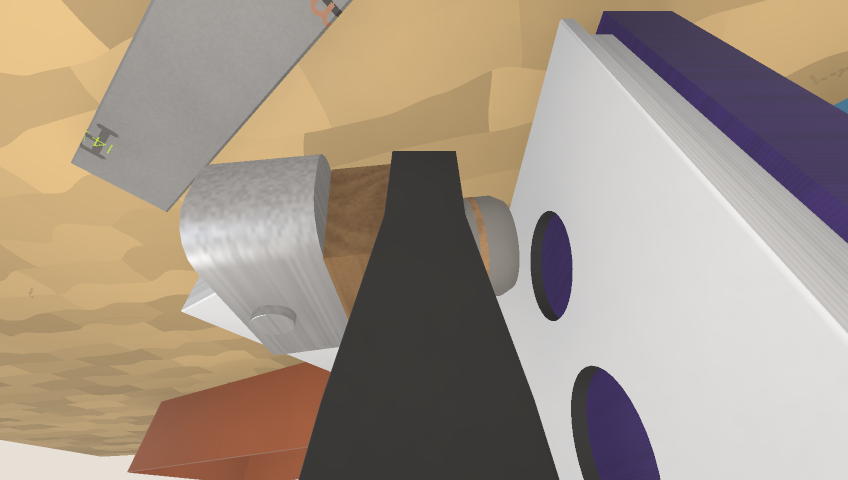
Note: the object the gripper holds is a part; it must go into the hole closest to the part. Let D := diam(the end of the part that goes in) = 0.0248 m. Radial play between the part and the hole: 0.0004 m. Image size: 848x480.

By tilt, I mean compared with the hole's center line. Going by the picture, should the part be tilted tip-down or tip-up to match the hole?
tip-down
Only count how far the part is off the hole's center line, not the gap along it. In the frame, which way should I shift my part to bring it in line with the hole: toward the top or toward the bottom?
bottom
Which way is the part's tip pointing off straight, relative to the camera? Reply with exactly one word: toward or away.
away
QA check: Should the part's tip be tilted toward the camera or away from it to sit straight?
The tip should be tilted 3° toward the camera.
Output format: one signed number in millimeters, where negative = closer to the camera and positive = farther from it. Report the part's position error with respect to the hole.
4.5
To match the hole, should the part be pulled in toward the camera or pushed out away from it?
Pulled in
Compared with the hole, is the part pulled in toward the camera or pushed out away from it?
Pushed out
